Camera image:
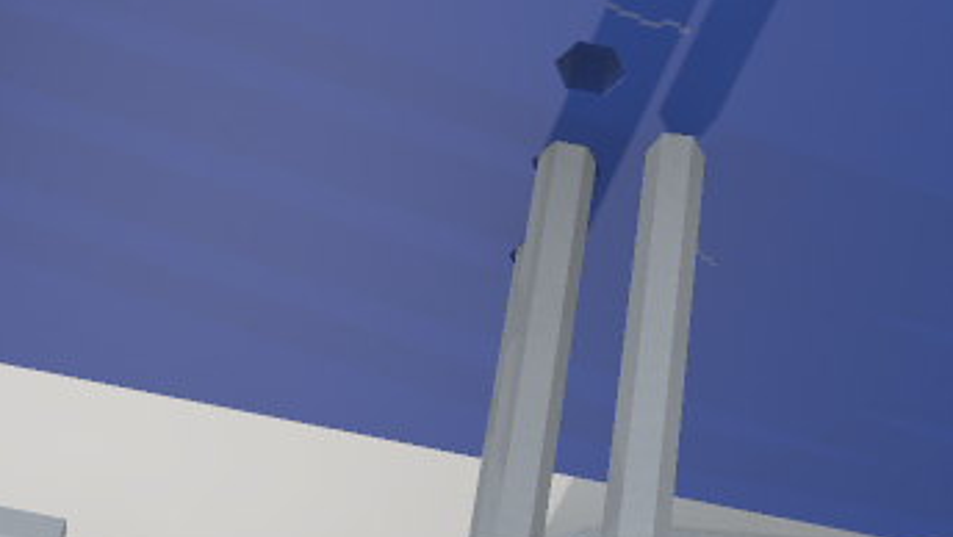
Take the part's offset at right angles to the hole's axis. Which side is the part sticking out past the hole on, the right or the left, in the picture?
right
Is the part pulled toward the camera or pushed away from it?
pushed
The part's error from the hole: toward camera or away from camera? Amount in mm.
Away from camera, 3.9 mm.
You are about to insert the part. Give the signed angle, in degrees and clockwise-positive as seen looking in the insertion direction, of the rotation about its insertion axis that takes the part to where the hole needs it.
+7°
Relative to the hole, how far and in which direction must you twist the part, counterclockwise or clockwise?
Twist it 7° clockwise.
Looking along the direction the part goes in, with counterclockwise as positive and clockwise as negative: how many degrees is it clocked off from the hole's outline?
7°
